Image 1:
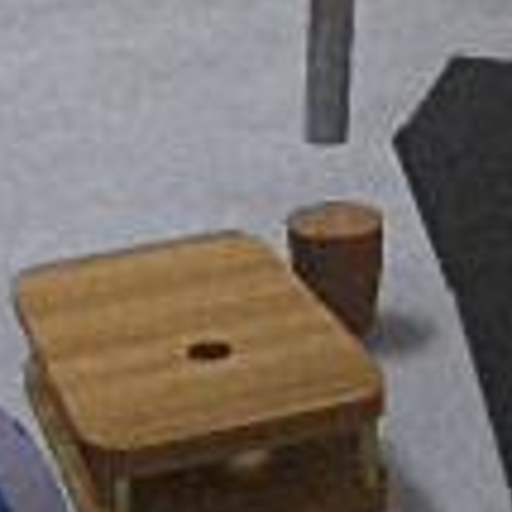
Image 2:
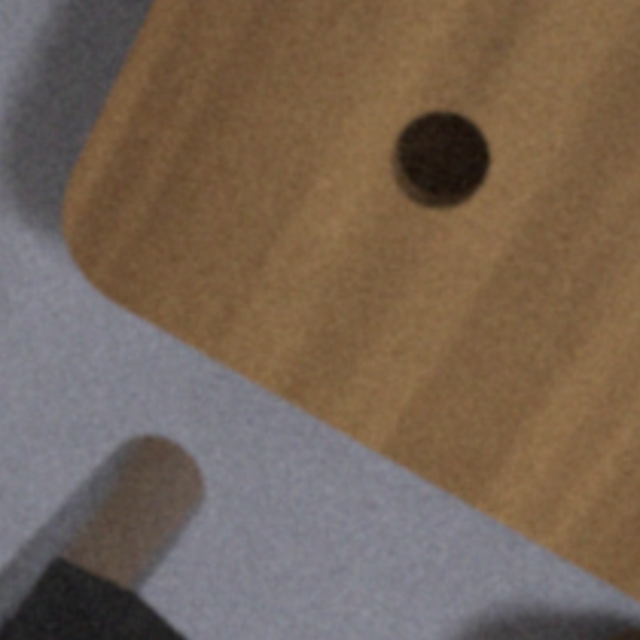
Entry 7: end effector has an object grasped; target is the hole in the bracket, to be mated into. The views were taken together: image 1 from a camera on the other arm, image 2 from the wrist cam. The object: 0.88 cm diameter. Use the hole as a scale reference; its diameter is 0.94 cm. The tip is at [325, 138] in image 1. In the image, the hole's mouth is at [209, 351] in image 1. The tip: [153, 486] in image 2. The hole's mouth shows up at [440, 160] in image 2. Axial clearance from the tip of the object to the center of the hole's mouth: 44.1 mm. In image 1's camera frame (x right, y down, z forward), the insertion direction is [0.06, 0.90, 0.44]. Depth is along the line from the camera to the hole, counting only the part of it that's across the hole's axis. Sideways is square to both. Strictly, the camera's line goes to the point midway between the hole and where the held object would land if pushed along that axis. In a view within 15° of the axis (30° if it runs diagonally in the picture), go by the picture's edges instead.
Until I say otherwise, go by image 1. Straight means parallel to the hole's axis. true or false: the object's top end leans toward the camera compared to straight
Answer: true
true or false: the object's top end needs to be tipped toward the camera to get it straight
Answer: false
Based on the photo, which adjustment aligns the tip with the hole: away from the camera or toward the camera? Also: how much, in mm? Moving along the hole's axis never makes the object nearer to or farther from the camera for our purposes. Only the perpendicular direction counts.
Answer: 0.4 mm toward
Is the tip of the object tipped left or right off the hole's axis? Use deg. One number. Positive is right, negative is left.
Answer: -4.9
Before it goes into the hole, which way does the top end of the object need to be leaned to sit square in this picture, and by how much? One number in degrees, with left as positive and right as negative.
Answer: 4.9°
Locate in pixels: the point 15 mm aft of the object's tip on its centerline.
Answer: [328, 64]
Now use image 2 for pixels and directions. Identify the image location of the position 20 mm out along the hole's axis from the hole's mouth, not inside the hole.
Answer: [420, 203]
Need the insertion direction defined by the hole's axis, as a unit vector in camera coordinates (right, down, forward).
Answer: [0.28, -0.37, 0.89]
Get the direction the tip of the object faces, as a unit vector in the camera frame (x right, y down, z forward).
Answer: [0.36, -0.39, 0.85]
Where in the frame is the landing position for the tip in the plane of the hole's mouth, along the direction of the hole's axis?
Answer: [253, 335]
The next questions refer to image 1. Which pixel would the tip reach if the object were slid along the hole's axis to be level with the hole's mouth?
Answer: [334, 342]
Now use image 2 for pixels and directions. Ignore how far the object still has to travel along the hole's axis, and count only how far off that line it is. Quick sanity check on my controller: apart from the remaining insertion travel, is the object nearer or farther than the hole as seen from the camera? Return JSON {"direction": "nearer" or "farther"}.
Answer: {"direction": "farther"}
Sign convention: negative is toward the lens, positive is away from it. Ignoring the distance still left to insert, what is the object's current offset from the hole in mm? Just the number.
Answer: 24.6
